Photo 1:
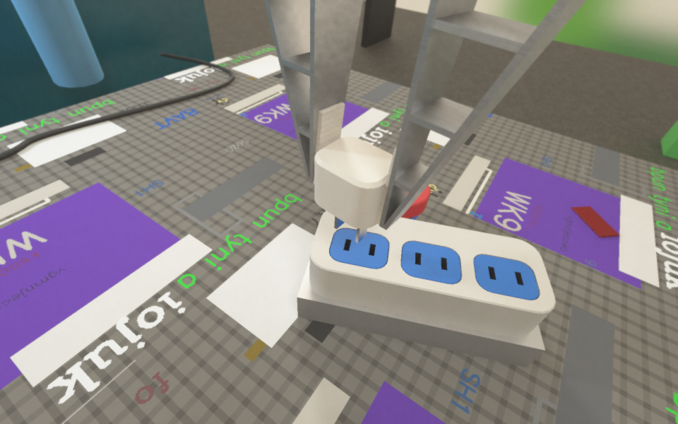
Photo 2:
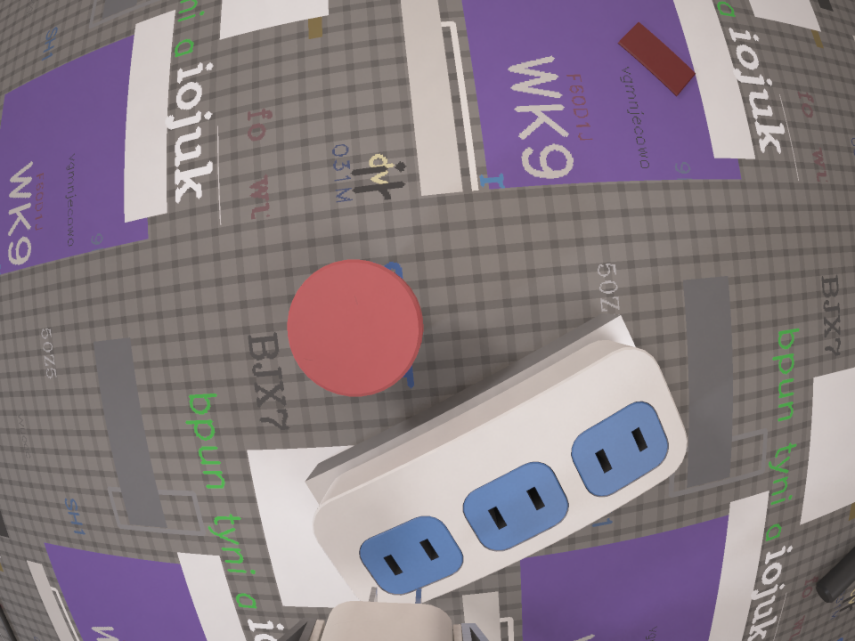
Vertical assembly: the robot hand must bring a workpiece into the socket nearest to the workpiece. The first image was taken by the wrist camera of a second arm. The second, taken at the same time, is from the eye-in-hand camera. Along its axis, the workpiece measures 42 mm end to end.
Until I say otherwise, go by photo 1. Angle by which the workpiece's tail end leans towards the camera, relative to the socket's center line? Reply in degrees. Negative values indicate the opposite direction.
1
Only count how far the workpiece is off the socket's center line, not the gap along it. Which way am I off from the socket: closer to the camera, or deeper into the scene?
Closer to the camera.
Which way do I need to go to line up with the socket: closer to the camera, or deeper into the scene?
Deeper into the scene.
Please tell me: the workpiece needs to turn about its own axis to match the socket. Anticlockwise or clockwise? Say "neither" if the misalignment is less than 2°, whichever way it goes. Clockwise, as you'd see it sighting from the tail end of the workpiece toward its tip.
Anticlockwise
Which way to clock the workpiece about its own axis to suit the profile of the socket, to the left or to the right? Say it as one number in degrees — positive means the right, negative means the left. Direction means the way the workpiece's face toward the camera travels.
28
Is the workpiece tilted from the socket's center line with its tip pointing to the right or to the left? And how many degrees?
Right, 1°
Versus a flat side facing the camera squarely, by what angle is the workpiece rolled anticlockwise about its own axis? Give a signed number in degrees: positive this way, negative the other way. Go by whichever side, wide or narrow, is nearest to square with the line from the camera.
-34
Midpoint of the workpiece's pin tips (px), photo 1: (349, 232)
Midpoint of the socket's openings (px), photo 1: (359, 247)
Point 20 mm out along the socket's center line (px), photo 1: (364, 218)
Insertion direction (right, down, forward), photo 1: [-0.07, 0.73, 0.68]
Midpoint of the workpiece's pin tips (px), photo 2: (397, 595)
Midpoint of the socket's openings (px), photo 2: (411, 557)
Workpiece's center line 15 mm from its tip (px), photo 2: (392, 627)
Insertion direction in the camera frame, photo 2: [0.03, -0.04, 1.00]
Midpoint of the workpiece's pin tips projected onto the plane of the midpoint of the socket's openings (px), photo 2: (400, 572)
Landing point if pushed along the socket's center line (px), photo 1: (347, 250)
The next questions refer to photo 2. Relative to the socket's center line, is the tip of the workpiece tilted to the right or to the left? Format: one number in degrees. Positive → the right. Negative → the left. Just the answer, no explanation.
0
